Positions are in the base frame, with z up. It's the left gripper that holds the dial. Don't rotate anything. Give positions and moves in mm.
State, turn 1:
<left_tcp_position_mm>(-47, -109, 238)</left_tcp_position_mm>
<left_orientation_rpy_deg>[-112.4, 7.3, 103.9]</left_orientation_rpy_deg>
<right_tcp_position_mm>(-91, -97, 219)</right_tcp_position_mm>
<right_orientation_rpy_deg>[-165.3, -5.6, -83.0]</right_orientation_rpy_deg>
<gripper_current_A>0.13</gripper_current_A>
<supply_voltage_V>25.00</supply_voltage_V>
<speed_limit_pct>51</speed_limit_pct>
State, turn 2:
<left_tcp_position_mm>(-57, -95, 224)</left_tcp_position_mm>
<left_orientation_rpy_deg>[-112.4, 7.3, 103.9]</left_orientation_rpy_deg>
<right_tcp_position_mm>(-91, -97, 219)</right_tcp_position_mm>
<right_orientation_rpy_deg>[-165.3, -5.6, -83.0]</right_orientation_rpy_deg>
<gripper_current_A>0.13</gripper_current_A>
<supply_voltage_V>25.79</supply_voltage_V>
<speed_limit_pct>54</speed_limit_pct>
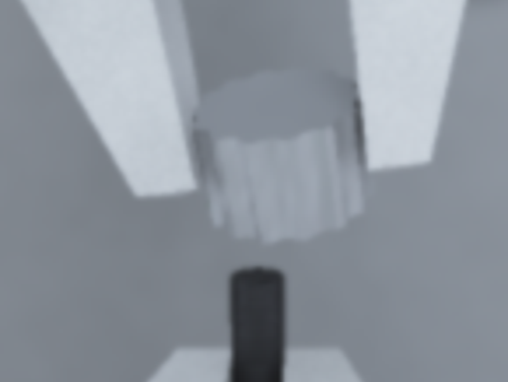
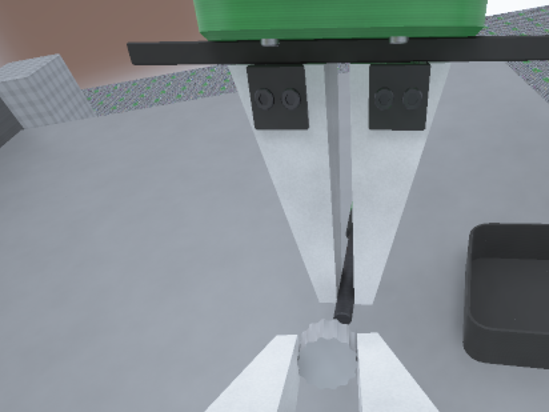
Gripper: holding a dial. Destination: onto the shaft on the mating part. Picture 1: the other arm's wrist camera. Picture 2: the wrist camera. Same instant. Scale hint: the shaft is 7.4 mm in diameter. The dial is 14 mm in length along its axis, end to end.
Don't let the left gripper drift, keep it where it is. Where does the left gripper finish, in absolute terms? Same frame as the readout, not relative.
(-57, -95, 224)
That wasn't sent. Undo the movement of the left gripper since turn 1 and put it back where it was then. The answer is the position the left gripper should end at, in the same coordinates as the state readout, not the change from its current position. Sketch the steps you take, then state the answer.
Now at (-57, -95, 224)
Move by (10, -14, 14)
x: -57 + 10 = -47
y: -95 - 14 = -109
z: 224 + 14 = 238
=> (-47, -109, 238)
